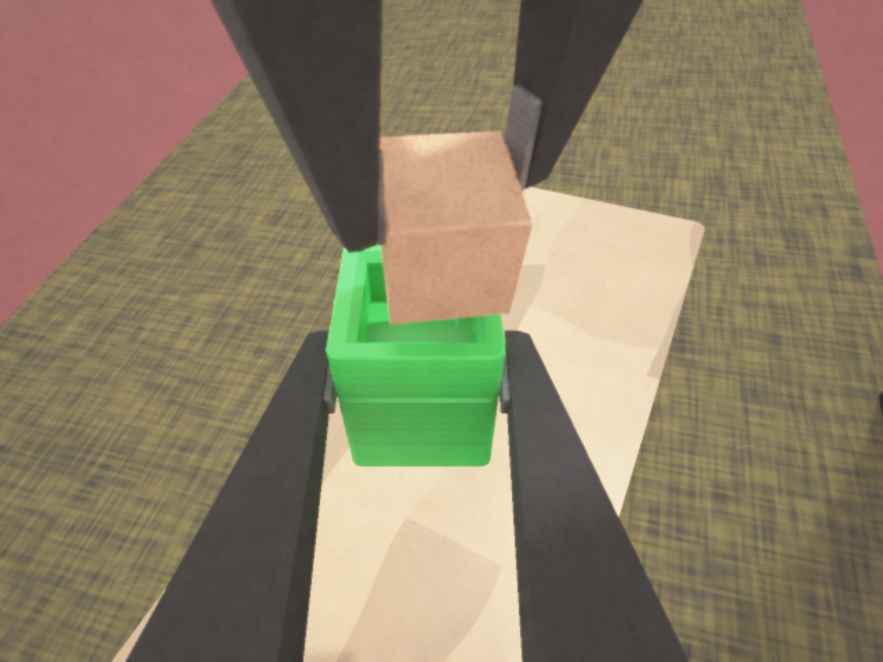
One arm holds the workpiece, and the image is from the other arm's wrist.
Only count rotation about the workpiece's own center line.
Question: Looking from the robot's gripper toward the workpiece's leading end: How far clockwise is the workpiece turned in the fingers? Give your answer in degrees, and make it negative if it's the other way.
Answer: 24
